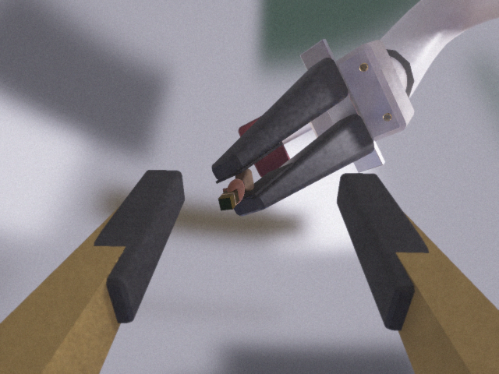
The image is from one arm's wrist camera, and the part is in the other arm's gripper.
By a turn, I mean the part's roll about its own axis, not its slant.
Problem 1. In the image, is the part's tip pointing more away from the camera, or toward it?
Toward
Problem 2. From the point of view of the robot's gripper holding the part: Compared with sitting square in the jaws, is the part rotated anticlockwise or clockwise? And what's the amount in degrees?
19° anticlockwise
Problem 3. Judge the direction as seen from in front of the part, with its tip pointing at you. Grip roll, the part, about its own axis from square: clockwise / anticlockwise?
Clockwise
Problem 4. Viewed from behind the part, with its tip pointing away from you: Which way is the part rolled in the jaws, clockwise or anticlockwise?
Anticlockwise
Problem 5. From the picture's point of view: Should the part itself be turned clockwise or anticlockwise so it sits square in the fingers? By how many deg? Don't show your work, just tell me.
19° anticlockwise
